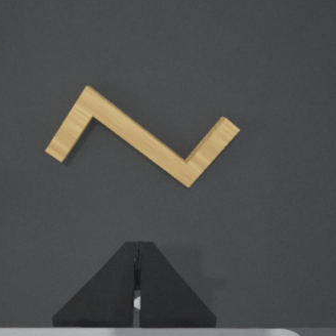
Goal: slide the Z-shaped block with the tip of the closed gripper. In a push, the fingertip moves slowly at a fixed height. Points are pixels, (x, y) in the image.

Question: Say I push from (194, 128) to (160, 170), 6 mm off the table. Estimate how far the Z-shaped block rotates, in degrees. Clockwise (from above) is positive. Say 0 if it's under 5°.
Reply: 21
